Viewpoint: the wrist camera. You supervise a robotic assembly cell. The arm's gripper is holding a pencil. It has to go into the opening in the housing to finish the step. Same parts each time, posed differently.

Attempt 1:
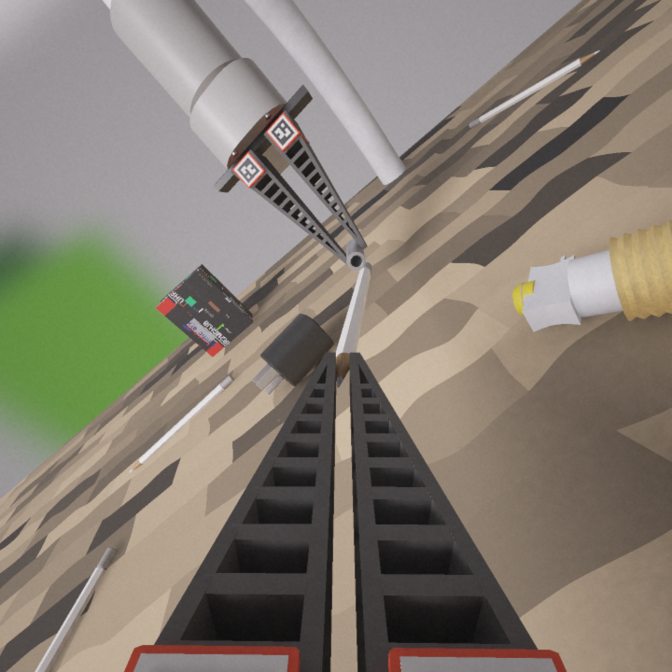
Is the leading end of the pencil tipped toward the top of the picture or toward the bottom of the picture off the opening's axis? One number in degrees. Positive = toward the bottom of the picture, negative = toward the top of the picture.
-1

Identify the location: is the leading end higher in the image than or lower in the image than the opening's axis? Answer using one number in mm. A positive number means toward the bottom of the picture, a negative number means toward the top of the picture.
-0.7

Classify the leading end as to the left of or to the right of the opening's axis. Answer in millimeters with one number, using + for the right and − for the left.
6.2

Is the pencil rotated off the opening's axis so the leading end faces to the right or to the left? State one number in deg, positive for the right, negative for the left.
7
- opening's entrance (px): (356, 261)

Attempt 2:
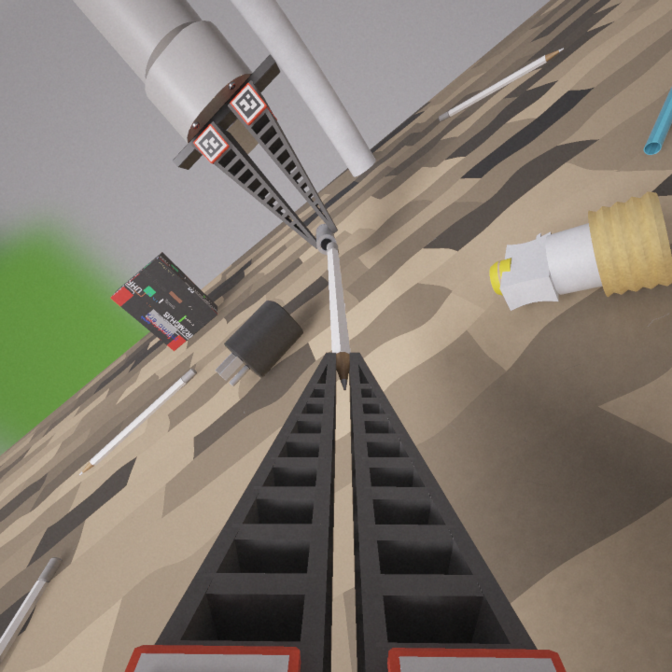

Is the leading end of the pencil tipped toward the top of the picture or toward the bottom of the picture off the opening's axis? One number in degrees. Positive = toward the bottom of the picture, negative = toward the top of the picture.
-6

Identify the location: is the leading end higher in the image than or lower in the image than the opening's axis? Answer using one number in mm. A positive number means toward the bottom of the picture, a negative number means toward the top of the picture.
-0.8

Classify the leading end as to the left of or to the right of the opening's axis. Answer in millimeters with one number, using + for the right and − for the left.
3.3

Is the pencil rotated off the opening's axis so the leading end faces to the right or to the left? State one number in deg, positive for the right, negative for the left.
1
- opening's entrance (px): (326, 244)

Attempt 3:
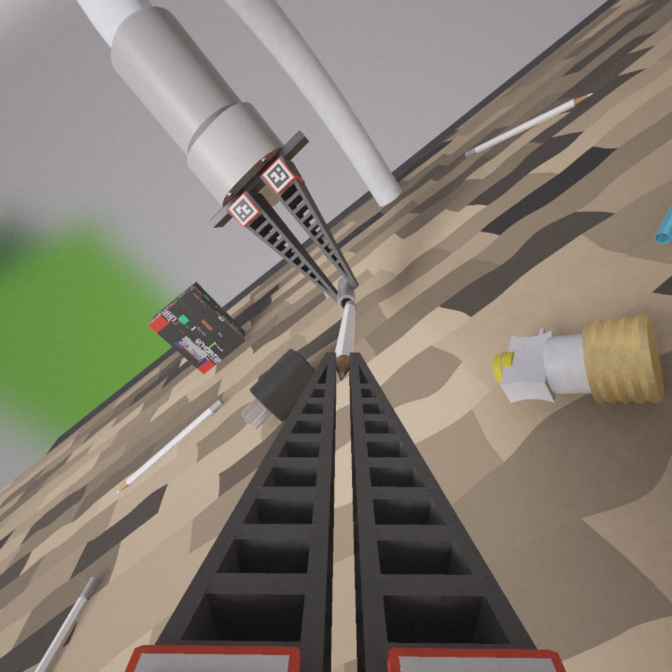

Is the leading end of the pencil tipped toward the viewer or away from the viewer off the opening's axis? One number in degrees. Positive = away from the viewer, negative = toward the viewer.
11

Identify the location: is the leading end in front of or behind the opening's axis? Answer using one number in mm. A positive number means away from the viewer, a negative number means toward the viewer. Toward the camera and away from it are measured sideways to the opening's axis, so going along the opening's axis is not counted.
-3.0

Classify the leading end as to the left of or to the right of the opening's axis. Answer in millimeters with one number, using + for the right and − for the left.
2.8

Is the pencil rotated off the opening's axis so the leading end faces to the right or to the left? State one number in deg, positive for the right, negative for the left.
2
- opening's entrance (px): (346, 303)

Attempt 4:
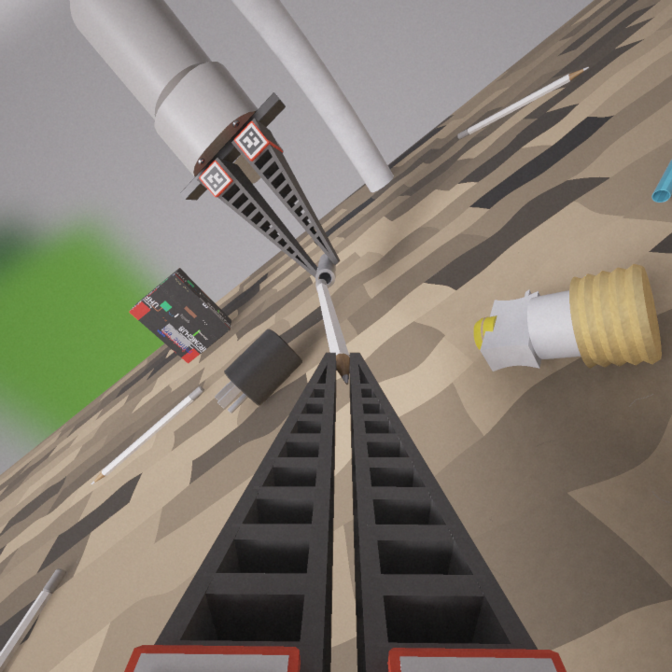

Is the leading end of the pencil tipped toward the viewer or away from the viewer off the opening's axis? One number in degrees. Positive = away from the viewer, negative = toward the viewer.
5

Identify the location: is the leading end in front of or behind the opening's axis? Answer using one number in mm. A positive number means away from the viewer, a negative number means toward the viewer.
3.3

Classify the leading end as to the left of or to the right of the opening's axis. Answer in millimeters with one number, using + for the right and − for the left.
-2.2

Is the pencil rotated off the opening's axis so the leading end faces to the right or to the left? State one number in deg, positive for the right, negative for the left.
-5
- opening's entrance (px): (325, 278)

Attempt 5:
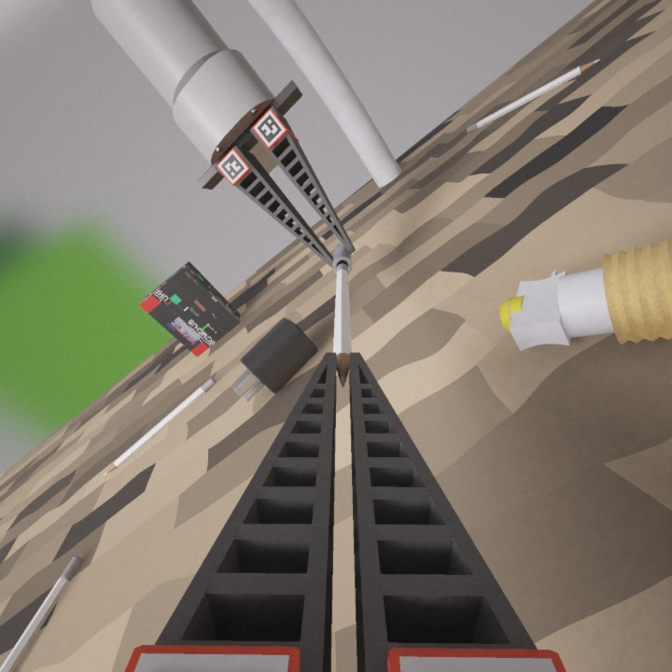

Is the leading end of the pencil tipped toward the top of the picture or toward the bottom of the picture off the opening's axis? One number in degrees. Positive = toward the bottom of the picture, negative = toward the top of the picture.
0

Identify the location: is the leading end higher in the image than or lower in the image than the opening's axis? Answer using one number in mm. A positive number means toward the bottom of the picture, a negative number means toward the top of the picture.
0.0

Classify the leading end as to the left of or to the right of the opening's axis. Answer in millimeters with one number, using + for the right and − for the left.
0.0

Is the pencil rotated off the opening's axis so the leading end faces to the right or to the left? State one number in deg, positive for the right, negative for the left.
0
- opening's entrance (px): (342, 266)

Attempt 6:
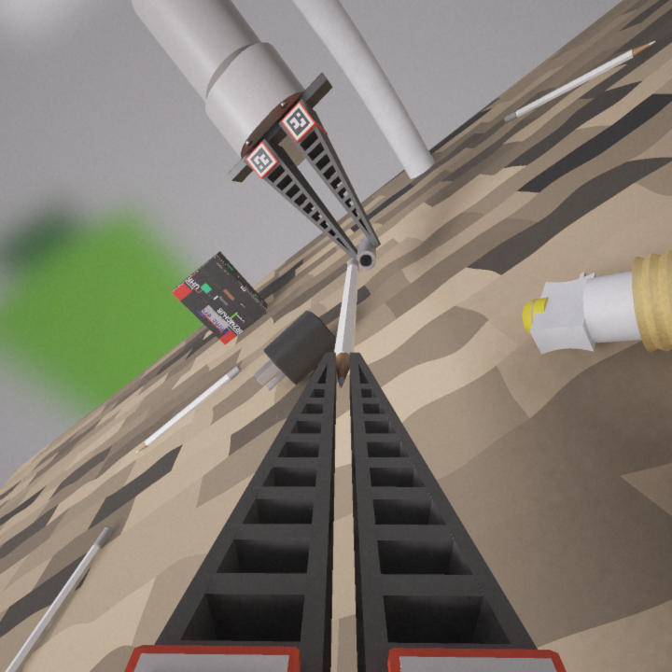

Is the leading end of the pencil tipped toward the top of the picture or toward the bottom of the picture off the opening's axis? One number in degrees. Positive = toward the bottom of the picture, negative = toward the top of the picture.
0

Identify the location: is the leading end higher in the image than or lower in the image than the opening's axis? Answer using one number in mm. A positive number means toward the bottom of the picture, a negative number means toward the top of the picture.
-0.2

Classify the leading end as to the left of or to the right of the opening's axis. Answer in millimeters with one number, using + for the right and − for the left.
-8.2

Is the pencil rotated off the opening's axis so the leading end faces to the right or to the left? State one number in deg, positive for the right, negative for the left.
-2
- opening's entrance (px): (366, 261)

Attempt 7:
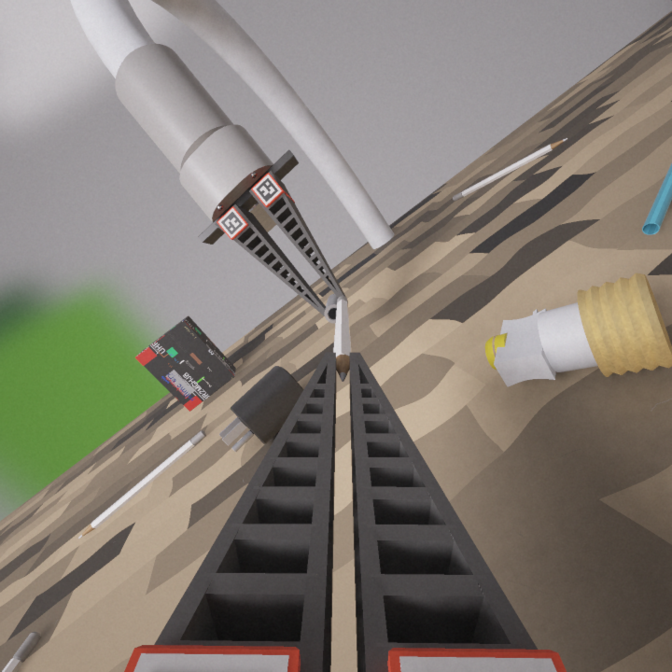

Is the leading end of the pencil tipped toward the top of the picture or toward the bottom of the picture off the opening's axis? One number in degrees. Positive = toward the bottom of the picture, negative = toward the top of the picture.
0

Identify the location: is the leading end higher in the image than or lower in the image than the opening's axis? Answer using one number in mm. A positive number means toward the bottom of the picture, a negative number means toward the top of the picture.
-9.5

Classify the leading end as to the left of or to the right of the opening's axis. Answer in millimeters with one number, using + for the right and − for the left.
6.0

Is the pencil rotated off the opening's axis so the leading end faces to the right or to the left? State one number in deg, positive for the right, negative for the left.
0
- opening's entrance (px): (334, 314)

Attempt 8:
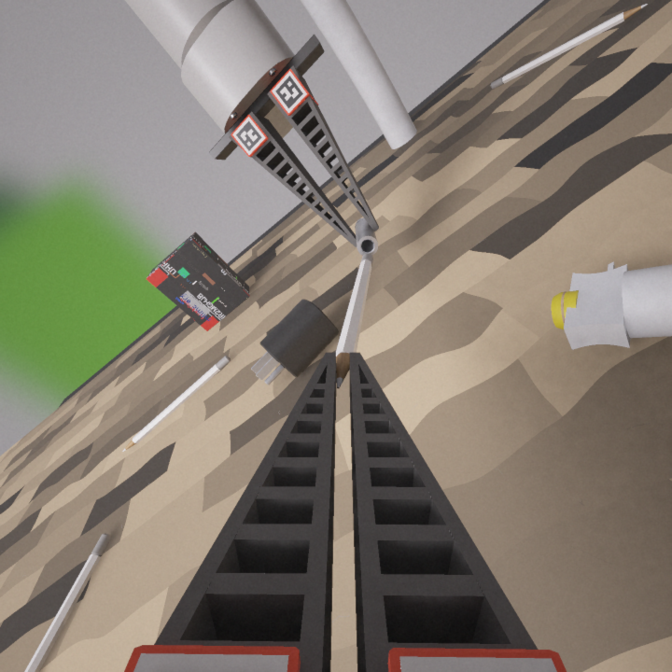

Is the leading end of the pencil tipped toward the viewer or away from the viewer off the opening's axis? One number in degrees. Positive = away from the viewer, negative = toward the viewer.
4

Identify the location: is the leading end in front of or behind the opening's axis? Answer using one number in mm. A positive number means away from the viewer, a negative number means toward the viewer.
7.9

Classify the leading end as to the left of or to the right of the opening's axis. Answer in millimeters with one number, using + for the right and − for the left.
-1.5

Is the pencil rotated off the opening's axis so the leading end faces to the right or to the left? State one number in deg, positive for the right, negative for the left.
7
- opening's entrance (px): (367, 246)
